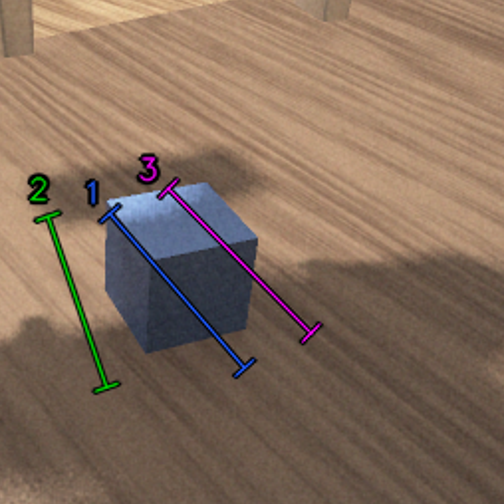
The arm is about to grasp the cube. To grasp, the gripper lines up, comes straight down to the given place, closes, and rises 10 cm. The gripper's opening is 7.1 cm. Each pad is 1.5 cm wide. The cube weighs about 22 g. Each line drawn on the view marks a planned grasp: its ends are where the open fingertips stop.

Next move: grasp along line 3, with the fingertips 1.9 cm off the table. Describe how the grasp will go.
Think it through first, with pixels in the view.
Open fingertips: [168, 188] and [311, 333]
Way in: clear.
The fingers overlap it by 1.0 cm from their tips.
Width at the pads: 2.9 cm
Once gripped, the pads press on it head-on.
Weight: about 22 g
Center of mass: [176, 265], 1.2 cm horizontally from the middle of where it's gripped
The pads can hold that.
Answer: It's held firmly, and lifts cleanly.
